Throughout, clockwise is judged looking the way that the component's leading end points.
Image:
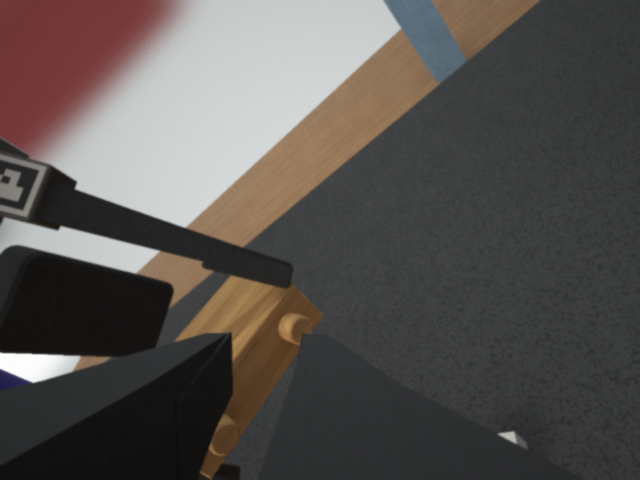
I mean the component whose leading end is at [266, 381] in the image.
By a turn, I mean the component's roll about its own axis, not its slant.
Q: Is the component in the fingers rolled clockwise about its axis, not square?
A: No

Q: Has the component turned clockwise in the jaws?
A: No
